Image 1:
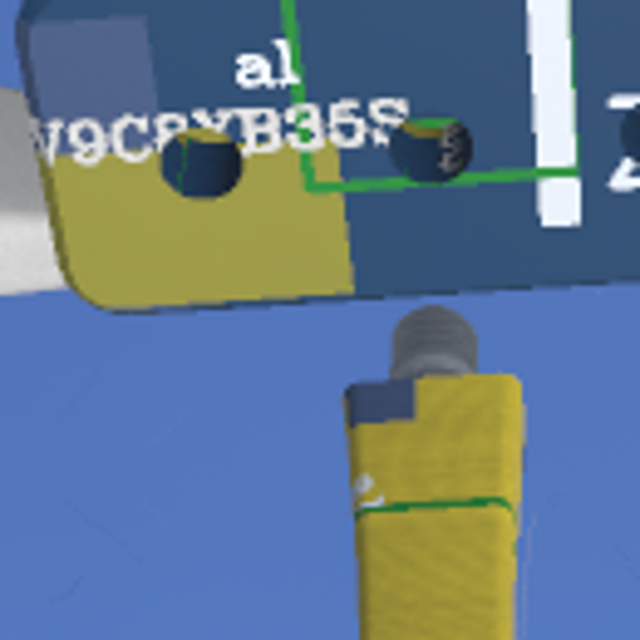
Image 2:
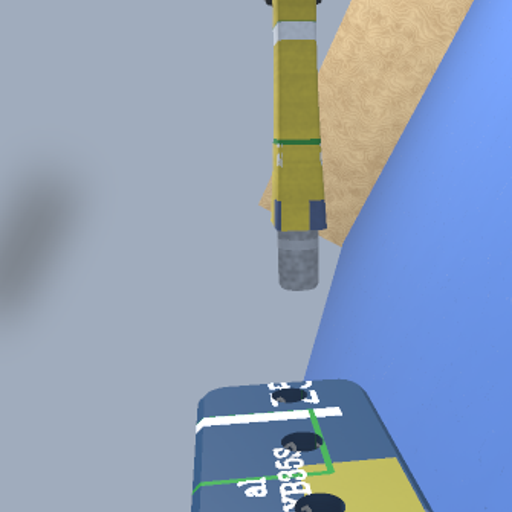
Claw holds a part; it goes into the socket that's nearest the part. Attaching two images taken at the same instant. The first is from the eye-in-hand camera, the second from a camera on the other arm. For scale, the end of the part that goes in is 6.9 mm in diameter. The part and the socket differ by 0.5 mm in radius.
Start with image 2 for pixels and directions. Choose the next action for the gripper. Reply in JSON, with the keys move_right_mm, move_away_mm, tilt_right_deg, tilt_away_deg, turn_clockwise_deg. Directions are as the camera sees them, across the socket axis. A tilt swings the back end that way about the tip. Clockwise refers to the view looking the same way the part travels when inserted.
{"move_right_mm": -0.2, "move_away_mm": -0.1, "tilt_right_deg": 0, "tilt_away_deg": 0, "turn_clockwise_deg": 0}
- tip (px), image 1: [433, 336]
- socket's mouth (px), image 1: [431, 148]
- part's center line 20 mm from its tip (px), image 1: [435, 501]
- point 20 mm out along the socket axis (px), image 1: [431, 268]
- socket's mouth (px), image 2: [302, 441]
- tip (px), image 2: [298, 286]
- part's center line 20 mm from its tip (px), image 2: [296, 168]
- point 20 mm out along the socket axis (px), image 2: [299, 339]
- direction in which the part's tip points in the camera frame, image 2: [0.02, 0.96, 0.28]
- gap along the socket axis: 29.6 mm
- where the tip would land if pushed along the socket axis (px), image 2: [303, 441]
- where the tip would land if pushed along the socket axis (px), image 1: [432, 150]
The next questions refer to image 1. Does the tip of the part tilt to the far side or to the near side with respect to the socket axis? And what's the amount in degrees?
0°
